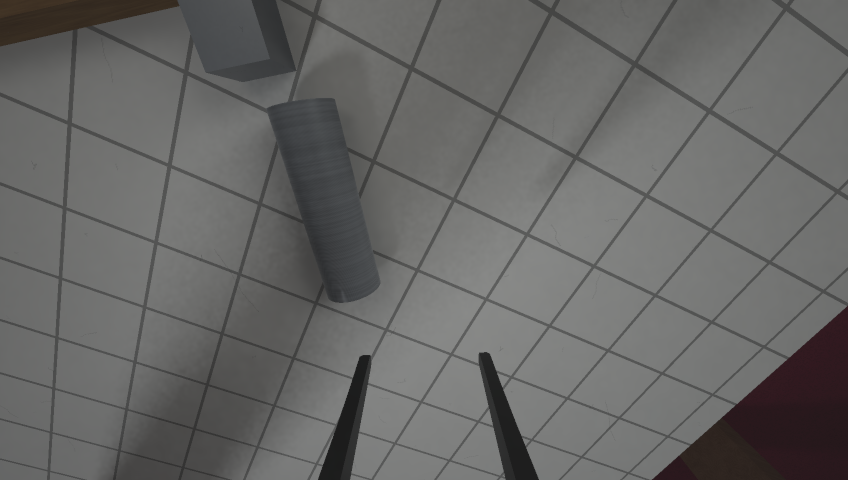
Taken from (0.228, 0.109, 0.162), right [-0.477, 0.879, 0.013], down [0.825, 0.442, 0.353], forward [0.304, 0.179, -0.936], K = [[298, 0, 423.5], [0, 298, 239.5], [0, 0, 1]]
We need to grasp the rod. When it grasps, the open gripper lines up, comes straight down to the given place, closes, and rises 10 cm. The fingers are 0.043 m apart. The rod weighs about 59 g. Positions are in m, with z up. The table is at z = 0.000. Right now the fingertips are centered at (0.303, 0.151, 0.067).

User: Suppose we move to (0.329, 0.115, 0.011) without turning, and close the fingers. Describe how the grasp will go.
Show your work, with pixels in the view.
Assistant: Open fingertips: (310, 297) and (384, 295)
Their height above the table: 0.011 m
Way in: clear.
Between the pads: nothing. They close 0.003 m to the side of it.
Answer: The fingers miss it, and close on air.
